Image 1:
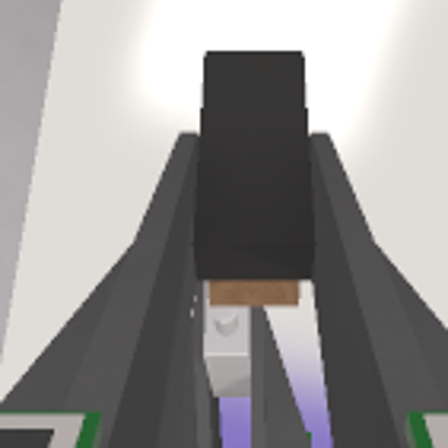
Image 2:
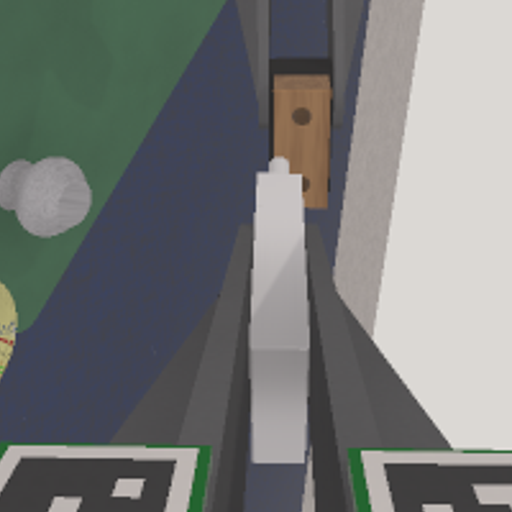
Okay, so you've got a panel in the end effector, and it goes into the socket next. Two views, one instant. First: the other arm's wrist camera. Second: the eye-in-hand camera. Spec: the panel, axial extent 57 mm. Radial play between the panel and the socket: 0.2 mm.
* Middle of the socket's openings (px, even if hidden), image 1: [254, 214]
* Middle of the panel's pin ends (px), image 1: [225, 259]
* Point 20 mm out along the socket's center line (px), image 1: [254, 266]
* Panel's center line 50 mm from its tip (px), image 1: [232, 322]
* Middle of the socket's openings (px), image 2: [301, 151]
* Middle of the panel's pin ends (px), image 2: [278, 197]
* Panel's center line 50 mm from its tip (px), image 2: [279, 374]
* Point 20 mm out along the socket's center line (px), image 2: [303, 186]
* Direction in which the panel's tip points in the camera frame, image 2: [0.03, -0.54, 0.84]
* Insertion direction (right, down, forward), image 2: [0.04, -0.39, 0.92]
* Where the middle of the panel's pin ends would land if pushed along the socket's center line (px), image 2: [279, 159]
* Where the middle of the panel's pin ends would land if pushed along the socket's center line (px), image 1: [222, 203]
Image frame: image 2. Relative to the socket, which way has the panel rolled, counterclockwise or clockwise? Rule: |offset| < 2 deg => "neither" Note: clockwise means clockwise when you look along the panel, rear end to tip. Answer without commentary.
neither
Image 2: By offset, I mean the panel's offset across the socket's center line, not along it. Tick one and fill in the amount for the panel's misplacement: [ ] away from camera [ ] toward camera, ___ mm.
Away from camera, 2.2 mm
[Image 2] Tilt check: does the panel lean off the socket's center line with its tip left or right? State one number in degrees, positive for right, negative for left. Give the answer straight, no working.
0
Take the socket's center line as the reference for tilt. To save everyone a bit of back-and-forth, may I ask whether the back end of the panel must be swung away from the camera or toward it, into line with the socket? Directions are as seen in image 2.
Toward
